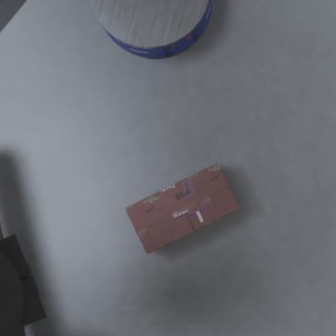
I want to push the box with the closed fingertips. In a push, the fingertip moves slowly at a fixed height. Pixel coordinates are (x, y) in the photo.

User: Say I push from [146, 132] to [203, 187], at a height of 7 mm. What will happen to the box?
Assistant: It slides, and turns clockwise by about 30° (seen from above).
